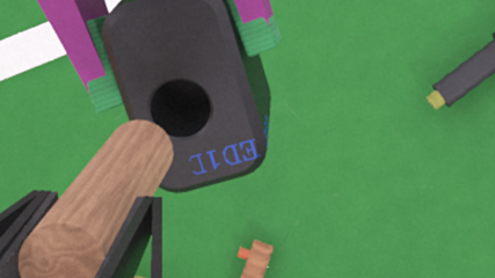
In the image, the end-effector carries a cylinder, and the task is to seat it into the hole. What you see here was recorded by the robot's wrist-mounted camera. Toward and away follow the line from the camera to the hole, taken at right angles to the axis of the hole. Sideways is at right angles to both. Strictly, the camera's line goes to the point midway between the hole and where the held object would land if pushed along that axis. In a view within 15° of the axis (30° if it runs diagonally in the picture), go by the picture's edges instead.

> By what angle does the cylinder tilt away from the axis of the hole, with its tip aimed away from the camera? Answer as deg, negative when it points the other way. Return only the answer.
+0.4
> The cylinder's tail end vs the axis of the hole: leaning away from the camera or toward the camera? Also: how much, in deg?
Toward, 0.4 degrees
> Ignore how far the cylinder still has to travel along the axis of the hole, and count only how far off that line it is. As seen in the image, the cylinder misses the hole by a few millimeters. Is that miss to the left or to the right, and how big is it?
To the left, 4 mm
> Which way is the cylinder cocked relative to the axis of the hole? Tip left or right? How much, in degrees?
Right, 4.8 degrees
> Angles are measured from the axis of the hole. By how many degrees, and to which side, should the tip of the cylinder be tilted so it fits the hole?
4.8° to the left
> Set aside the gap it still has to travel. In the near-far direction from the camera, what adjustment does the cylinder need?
Move it nearer the camera.
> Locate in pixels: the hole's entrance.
[180, 109]
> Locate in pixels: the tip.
[140, 151]
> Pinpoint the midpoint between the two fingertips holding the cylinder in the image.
[98, 209]
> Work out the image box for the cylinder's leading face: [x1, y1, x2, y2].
[108, 120, 172, 182]
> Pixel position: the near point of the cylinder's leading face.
[152, 122]
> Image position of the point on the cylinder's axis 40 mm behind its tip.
[69, 255]
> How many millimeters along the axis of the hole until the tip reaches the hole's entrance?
18 mm
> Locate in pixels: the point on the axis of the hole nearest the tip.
[167, 143]
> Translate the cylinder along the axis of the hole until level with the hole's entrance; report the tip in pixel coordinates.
[155, 117]
